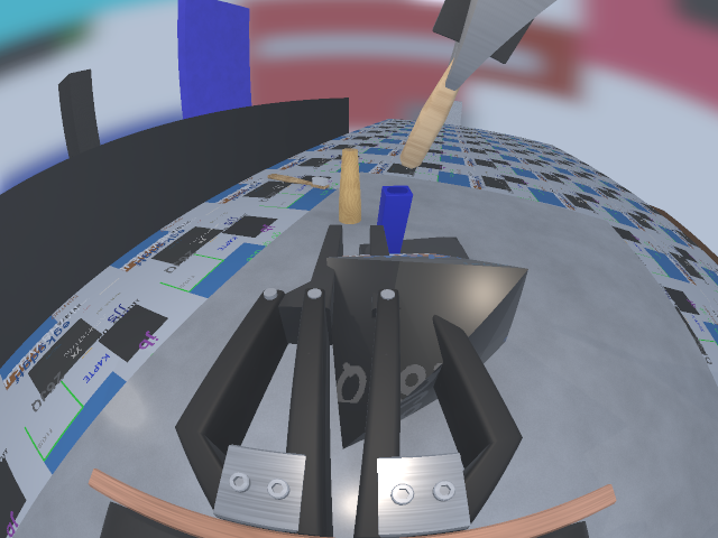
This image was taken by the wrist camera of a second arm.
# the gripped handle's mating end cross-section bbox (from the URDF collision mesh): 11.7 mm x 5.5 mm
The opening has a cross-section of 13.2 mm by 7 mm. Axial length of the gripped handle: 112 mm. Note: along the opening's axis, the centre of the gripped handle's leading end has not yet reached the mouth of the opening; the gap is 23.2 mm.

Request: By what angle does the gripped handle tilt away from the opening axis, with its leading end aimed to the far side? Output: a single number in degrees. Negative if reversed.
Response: 16
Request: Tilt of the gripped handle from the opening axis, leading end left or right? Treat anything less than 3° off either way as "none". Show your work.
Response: Leading end at (407, 165)
30 mm back along its center line: (429, 123)
If it were straight, that would be at (417, 112)
The difference has a component of 13.5 px right
At about 2.16 px/mm, that's 13.5 / 2.16 = 6.2 mm
Its back end leans asin(6.2 / 30) = 12° that way, so its leading end points left
=> left
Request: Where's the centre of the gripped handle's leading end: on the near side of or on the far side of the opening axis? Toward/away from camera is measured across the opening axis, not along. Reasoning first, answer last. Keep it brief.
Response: Leading end at (407, 165), opening at (397, 190)
Gap along the axis ≈ 23.2 mm
Pushed straight in, it lands at (401, 200)
Its miss has a component of 9.3 px to the near side
Scale that way ≈ 0.93 px/mm
Offset = 9.3 / 0.93 = 10.0 mm
=> near side
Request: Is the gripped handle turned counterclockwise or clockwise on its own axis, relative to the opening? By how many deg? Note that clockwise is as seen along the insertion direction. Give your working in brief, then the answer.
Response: Across its leading end, its midline runs from (401, 162) to (413, 167)
Matched to the opening, that would run from (401, 164) to (413, 165)
So it's rolled about 21° clockwise
=> clockwise, 21°
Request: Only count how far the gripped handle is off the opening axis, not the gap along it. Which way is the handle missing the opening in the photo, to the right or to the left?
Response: It's missing it to the right.
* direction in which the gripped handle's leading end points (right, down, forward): [-0.22, 0.38, 0.90]
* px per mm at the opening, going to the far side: 0.9
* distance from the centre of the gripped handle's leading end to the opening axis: 10.5 mm
